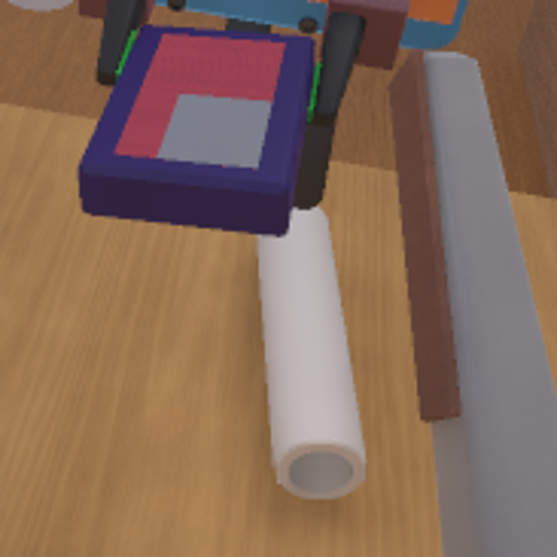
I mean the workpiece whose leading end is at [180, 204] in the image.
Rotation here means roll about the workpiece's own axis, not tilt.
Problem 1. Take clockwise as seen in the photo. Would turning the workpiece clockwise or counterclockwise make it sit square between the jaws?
clockwise

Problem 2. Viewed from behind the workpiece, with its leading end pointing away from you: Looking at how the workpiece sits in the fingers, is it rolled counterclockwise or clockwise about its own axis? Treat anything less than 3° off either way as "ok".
clockwise

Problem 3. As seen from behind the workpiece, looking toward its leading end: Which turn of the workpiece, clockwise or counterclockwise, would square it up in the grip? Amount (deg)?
counterclockwise, 7°

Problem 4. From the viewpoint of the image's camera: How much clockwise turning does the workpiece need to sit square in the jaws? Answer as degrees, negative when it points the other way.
7
